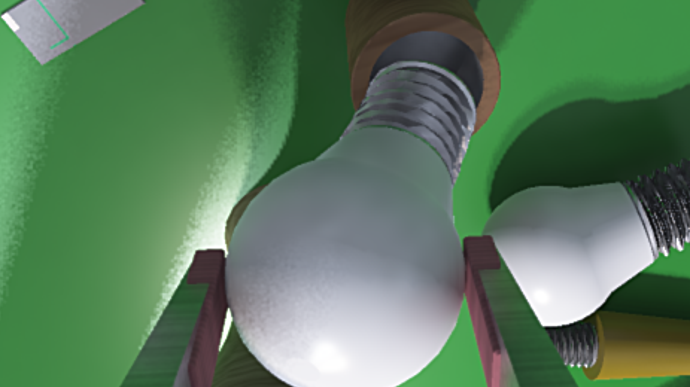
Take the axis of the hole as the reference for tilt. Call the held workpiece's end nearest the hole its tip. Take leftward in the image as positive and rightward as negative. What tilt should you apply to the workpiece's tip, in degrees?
23°
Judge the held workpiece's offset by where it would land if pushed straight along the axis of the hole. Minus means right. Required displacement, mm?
-1.9 mm
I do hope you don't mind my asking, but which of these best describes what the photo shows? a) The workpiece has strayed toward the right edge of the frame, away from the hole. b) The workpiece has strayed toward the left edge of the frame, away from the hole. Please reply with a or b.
b
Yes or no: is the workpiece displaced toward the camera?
No
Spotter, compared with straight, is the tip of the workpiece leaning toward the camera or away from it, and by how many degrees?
Toward the camera, 5°
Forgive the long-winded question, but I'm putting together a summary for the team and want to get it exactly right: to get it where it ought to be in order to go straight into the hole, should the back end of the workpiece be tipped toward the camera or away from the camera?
Toward
